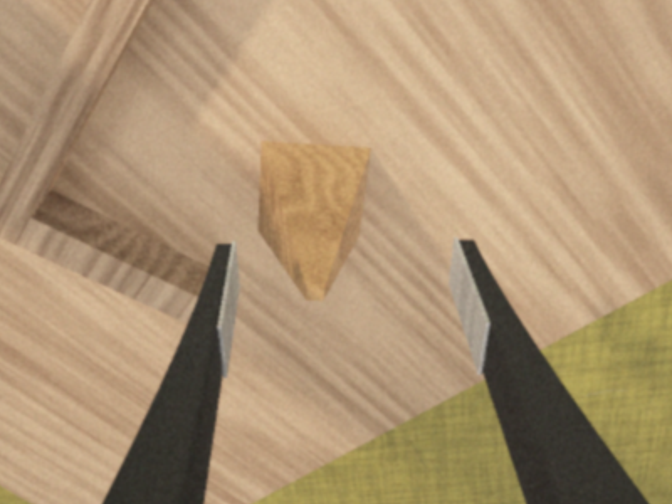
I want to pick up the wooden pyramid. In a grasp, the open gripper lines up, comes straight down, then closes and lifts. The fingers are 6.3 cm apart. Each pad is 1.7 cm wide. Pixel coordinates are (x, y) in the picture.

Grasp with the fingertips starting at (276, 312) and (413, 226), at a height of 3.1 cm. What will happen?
It slips out as the fingers close.
